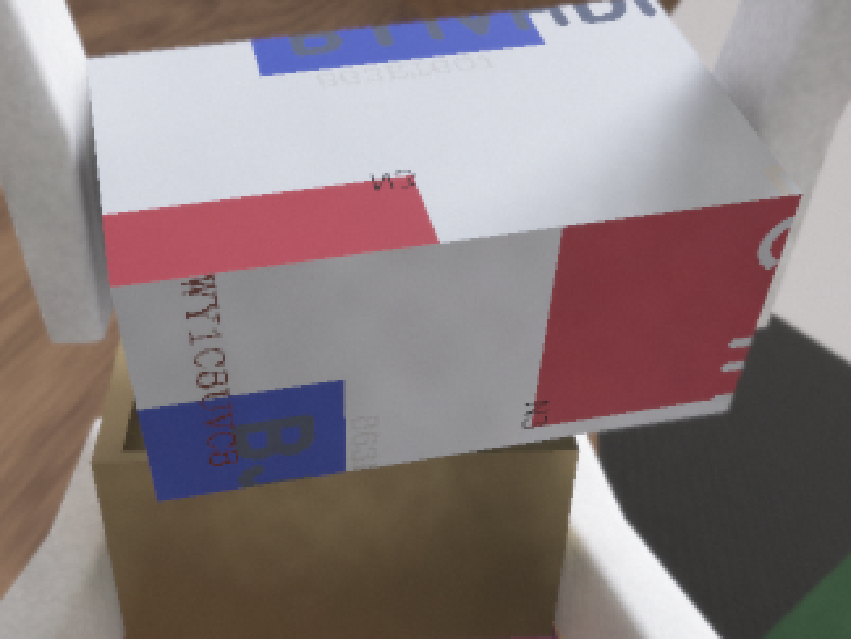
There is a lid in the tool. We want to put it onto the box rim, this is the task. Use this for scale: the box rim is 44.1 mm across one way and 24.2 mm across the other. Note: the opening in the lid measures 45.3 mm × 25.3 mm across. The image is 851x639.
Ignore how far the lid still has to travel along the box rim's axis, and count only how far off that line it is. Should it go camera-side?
No.
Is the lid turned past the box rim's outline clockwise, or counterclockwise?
counterclockwise
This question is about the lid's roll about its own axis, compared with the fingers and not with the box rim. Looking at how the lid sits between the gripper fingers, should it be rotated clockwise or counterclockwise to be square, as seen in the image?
Clockwise
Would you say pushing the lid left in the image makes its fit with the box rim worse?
No
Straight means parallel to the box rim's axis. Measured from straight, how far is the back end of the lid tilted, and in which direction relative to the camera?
10°, toward the camera
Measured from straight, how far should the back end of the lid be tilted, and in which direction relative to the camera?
10°, away from the camera
